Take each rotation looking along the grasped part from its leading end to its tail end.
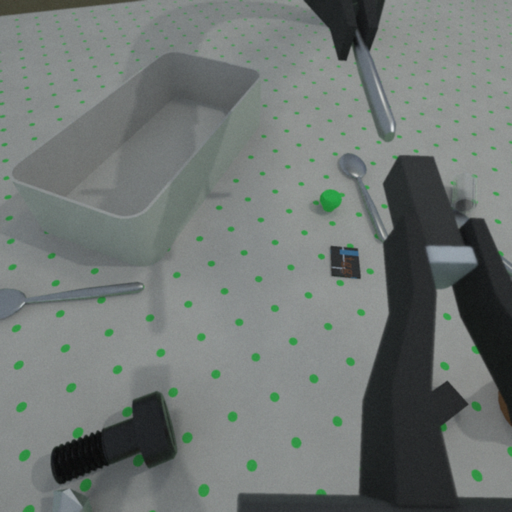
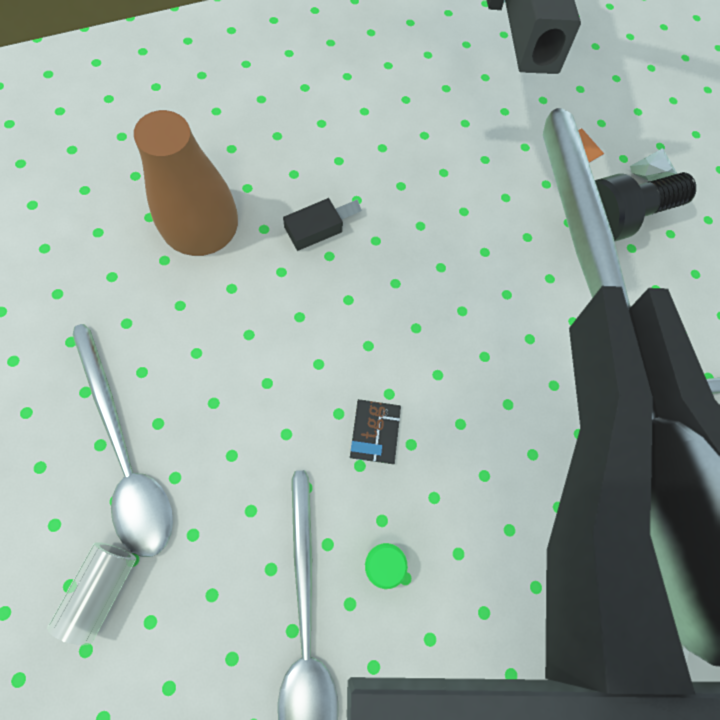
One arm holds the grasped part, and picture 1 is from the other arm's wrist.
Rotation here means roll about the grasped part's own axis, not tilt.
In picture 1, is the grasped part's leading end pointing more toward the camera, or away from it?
Toward
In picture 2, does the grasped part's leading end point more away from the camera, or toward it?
Away
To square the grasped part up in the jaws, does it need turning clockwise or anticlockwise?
Clockwise
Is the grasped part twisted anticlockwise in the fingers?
Yes
